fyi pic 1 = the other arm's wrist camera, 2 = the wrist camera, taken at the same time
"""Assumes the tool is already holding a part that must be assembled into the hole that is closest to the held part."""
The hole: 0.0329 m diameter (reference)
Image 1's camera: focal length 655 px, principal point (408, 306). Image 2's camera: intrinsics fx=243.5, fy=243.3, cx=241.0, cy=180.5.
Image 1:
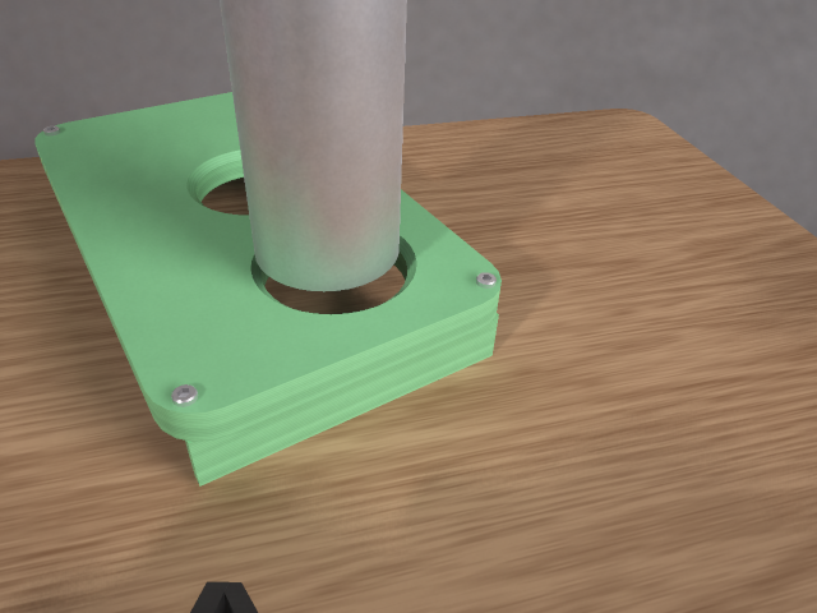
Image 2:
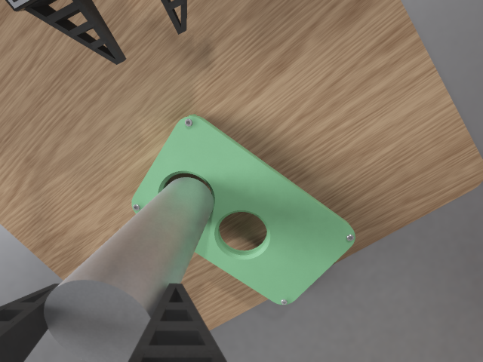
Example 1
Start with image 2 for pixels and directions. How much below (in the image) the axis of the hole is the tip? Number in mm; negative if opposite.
0.7
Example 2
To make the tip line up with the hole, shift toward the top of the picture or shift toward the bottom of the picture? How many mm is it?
0.7 mm up
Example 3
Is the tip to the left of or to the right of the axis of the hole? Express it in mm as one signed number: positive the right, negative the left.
2.0
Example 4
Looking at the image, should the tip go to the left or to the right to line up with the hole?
left
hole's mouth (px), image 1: (334, 261)
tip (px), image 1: (327, 247)
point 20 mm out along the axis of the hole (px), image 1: (331, 181)
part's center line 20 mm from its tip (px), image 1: (323, 165)
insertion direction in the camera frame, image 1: [-0.04, 0.77, 0.63]
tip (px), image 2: (188, 201)
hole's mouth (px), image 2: (186, 198)
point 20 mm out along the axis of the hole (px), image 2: (175, 212)
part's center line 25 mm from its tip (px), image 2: (174, 220)
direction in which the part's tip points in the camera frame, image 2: [0.08, -0.32, 0.95]
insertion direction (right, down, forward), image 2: [0.08, -0.32, 0.95]
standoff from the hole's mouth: 2.8 mm
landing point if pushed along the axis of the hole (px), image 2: (189, 199)
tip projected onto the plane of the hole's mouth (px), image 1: (328, 257)
